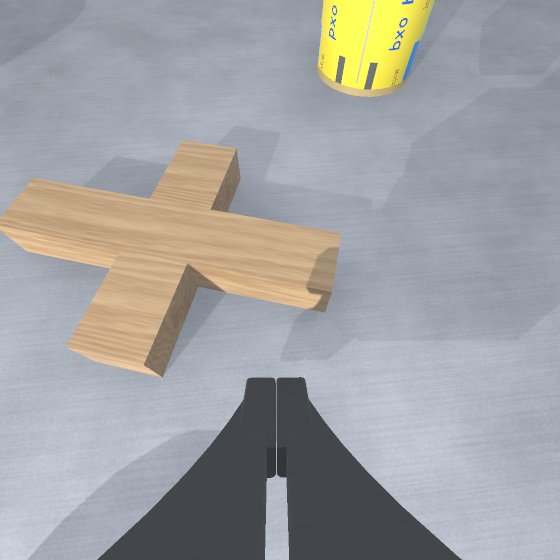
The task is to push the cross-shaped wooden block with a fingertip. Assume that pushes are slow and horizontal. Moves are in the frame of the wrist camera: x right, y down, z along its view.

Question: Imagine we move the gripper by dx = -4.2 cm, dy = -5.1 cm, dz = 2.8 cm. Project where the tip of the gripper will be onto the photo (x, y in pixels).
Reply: (180, 249)

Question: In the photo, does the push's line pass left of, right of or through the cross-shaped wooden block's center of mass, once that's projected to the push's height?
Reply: Through it

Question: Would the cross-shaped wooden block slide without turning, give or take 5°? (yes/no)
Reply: yes
